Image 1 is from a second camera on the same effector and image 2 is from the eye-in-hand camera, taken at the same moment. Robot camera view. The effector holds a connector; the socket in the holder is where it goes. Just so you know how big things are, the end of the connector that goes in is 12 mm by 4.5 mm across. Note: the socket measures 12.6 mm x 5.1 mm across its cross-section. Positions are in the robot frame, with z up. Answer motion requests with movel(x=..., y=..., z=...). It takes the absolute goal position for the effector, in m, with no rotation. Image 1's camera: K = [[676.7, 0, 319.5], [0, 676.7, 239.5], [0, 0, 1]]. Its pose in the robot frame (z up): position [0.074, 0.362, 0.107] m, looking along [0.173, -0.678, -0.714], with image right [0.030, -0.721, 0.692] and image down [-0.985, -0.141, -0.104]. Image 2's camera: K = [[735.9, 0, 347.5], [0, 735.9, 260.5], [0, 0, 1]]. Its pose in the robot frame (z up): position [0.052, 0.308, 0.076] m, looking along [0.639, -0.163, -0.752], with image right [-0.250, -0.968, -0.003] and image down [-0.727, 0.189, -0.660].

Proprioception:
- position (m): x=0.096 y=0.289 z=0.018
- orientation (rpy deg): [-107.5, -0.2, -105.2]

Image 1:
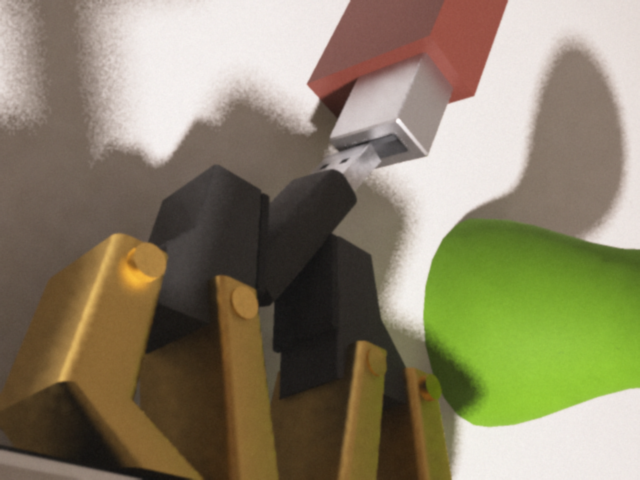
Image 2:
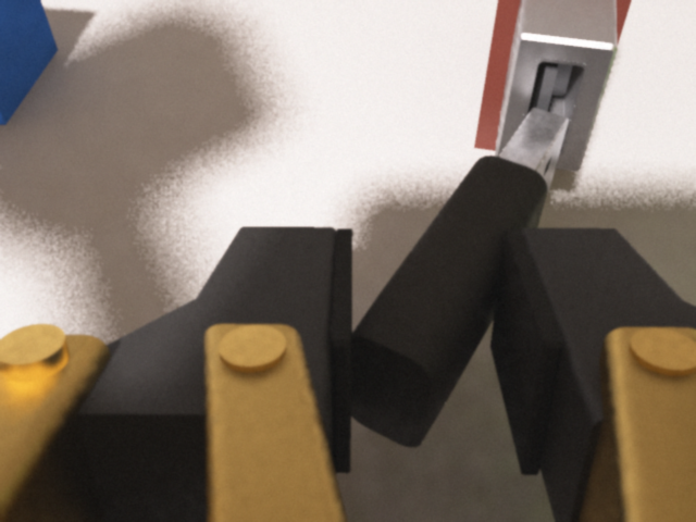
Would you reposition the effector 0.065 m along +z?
movel(x=0.096, y=0.289, z=0.083)
